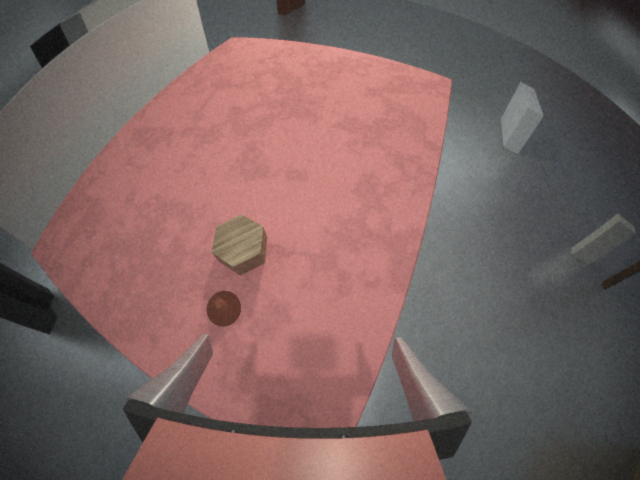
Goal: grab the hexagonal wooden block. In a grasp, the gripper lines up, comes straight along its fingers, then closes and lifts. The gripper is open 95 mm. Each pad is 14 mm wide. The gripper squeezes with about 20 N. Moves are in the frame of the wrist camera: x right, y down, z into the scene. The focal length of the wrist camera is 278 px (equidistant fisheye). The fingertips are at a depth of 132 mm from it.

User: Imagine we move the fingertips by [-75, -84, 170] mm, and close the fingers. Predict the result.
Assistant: It slips out as the fingers close.

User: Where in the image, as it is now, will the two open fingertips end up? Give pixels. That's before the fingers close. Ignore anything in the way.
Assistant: [205, 214] and [285, 213]
